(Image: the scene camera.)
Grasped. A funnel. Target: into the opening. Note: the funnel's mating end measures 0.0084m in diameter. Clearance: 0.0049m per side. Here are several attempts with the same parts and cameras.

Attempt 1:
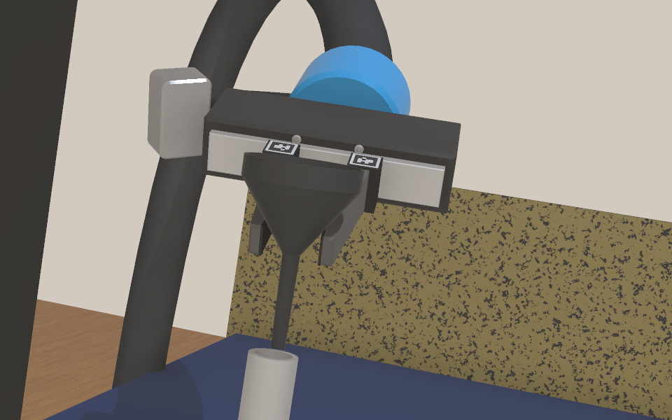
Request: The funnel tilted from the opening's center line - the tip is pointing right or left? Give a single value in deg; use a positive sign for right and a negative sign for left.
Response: 0
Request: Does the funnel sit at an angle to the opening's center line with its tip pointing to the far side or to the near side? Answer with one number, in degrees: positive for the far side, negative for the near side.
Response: +2

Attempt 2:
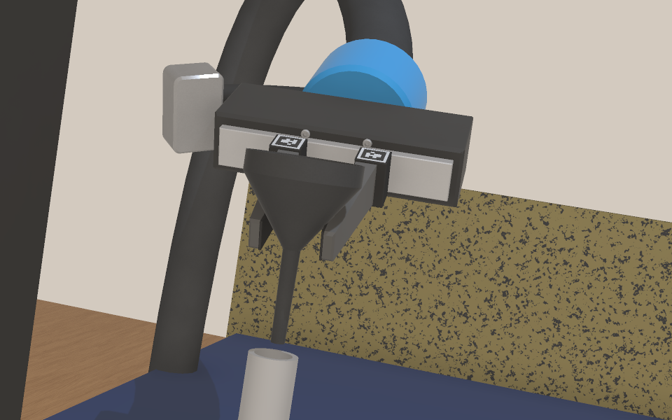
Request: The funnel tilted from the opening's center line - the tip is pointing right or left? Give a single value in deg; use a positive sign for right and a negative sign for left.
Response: 0
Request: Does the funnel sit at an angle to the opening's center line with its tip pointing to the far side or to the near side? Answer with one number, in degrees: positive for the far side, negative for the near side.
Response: 0

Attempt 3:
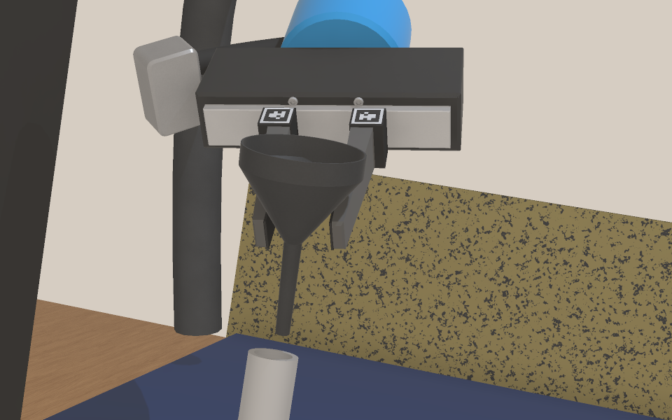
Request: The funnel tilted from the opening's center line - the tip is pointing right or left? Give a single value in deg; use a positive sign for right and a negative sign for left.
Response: +2
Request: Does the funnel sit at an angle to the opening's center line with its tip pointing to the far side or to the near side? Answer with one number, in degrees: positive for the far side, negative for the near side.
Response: +11

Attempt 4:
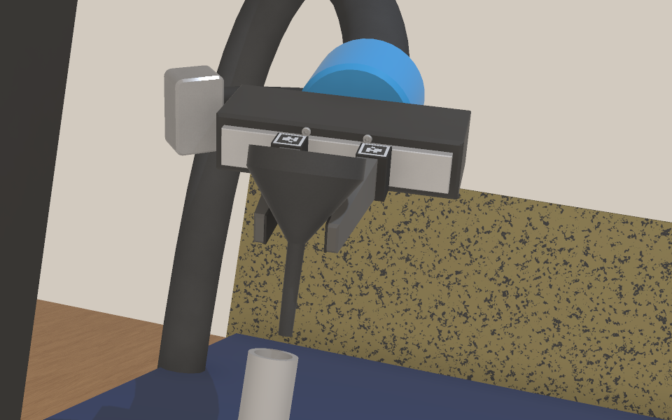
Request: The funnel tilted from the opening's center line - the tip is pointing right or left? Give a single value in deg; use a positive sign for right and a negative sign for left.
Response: +2
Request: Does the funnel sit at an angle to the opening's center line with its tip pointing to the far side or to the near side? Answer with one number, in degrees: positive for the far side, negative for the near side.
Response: -1

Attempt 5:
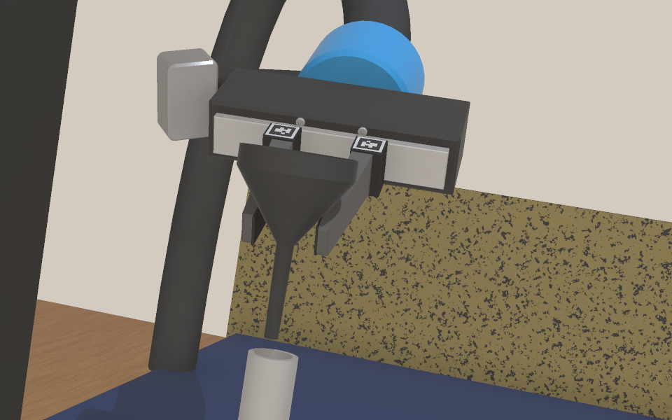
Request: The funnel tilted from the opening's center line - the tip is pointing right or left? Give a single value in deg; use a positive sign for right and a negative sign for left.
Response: 0
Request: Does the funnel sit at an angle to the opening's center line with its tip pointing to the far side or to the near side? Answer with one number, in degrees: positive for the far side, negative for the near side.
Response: 0
